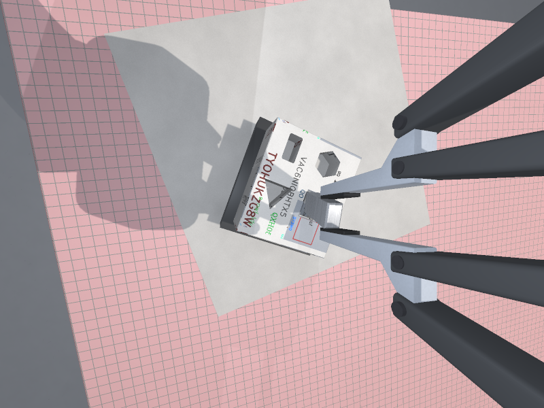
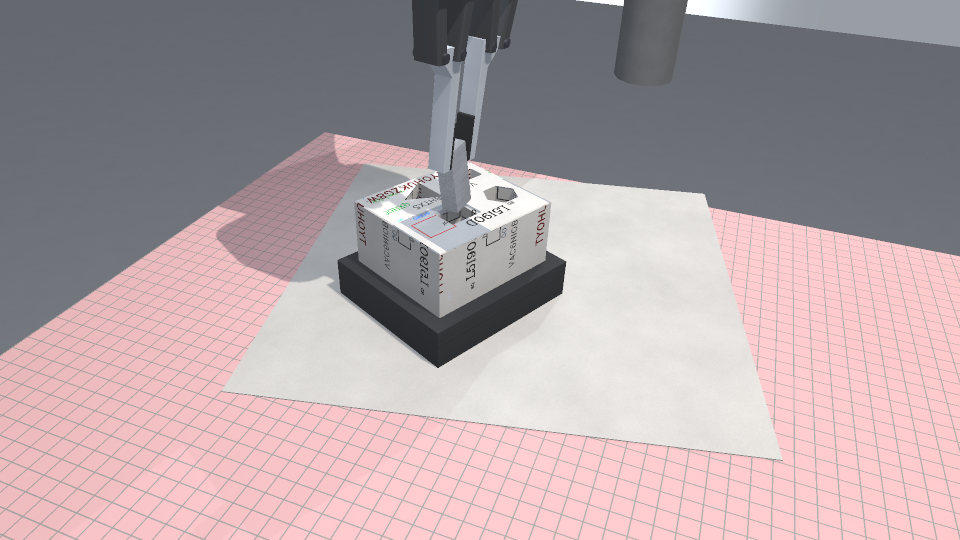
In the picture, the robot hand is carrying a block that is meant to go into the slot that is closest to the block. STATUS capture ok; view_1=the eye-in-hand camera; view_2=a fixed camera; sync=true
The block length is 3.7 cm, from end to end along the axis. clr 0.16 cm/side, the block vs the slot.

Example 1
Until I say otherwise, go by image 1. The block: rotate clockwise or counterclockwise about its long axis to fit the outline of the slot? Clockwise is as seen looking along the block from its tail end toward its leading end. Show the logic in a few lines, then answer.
Across its leading end, its midline runs from (310, 210) to (312, 193)
Matched to the slot, that would run from (307, 210) to (314, 193)
So it's rolled about 18° counterclockwise
=> Clockwise
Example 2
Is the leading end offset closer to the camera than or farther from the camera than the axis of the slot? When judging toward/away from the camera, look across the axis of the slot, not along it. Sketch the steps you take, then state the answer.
Image 1: leading end at (311, 202), slot at (312, 206)
Image 2: leading end at (457, 205), slot at (457, 212)
Let g be the gap along the axis, d the offset away from image 1's camera, and s the offset downward in image 1
s ≈ -2.7 mm
In image 1 it looks -1.5 mm out along the axis: 0.42 g + 0.91 d + 0.02 s = -1.5
In image 2 it looks 3.9 mm out along the axis: 0.87 g - 0.32 d - 0.38 s = 3.9
Solving: g = 2.3 mm, d = -2.7 mm
=> Closer
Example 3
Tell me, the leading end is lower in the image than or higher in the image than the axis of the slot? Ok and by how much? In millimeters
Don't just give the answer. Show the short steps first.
Leading end at (311, 202), slot at (312, 206)
Gap along the axis ≈ 2.3 mm
Pushed straight in, it lands at (309, 201)
Its miss has a component of 3.7 px up in the image
Scale that way ≈ 1.36 px/mm
Offset = 3.7 / 1.36 = 2.7 mm
=> 2.7 mm higher
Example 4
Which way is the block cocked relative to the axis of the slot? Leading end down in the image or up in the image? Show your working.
Leading end at (311, 202)
30 mm back along its center line: (328, 213)
If it were straight, that would be at (331, 206)
The difference has a component of 7.1 px down in the image
At about 1.71 px/mm, that's 7.1 / 1.71 = 4.2 mm
Its tail end leans asin(4.2 / 30) = 8° that way, so its leading end points up in the image
=> Up
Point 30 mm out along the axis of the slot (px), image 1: (332, 211)
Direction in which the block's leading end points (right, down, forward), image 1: [-0.17, -0.23, 0.96]
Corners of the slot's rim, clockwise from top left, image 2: (437, 213), (461, 203), (477, 211), (452, 222)
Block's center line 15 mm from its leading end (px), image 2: (454, 181)
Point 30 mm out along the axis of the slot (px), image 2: (458, 161)
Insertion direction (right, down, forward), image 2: [-0.03, 0.82, 0.57]
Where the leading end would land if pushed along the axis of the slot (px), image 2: (457, 209)
